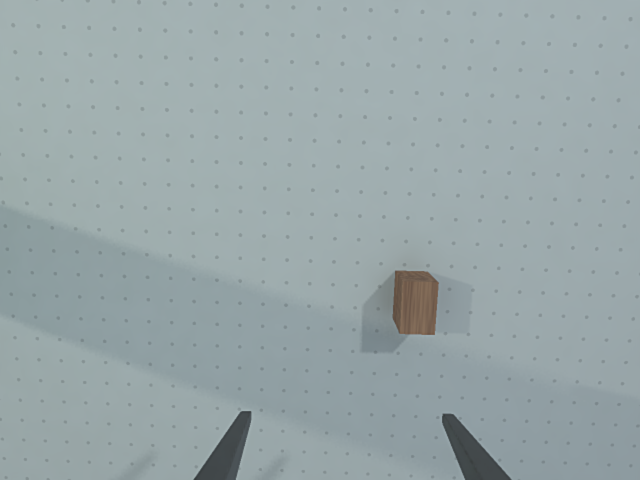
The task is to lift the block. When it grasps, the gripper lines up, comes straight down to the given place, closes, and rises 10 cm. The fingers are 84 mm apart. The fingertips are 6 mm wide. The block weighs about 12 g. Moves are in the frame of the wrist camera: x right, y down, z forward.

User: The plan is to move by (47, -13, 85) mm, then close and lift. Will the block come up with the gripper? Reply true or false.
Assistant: false

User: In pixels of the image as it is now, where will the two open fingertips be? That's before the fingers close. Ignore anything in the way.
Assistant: (346, 339) and (476, 341)
